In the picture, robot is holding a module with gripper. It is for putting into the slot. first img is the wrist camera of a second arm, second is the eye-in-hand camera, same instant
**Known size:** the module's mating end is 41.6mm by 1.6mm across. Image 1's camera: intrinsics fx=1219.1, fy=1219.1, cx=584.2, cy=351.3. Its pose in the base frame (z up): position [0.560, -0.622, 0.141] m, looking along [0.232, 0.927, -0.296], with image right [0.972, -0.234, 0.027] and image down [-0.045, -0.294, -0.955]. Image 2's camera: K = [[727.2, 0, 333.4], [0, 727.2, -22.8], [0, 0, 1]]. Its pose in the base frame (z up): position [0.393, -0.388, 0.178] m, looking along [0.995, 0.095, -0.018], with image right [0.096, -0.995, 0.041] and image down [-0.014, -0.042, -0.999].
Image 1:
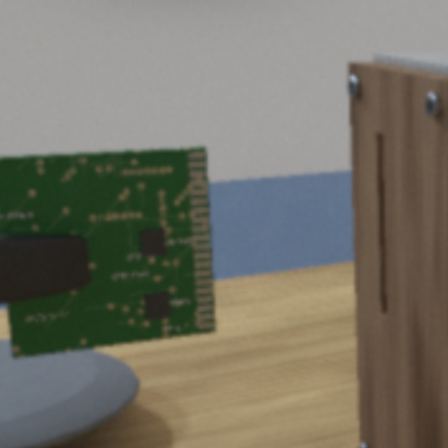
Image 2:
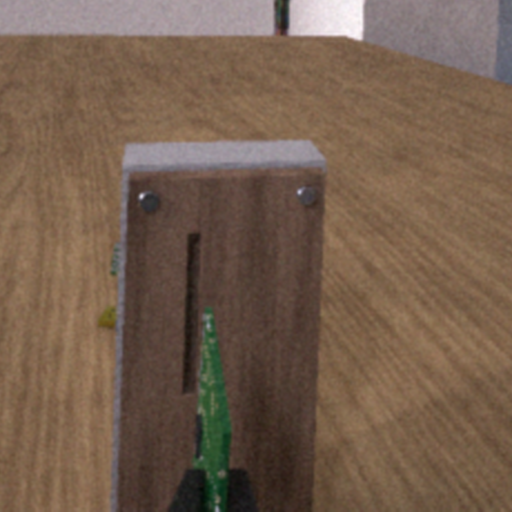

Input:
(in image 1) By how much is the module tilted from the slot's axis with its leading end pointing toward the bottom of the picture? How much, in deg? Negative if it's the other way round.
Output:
0.0
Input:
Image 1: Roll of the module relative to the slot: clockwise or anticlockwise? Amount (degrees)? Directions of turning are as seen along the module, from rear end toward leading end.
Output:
clockwise, 2.2°
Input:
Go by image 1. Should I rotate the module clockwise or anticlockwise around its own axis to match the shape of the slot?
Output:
anticlockwise
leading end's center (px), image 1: [210, 241]
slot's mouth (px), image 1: [381, 226]
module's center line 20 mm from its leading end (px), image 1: [115, 250]
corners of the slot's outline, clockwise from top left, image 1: [376, 133], [382, 135], [386, 316], [380, 313]
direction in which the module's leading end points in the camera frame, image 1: [0.84, -0.14, 0.52]
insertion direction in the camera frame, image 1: [0.84, -0.14, 0.52]
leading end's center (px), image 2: [200, 403]
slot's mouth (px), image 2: [192, 314]
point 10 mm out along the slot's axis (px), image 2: [193, 333]
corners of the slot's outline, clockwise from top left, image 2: [188, 234], [201, 233], [195, 394], [182, 395]
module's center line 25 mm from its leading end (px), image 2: [209, 486]
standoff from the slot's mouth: 4.0 cm
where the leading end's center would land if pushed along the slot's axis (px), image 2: [192, 313]
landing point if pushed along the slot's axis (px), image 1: [381, 225]
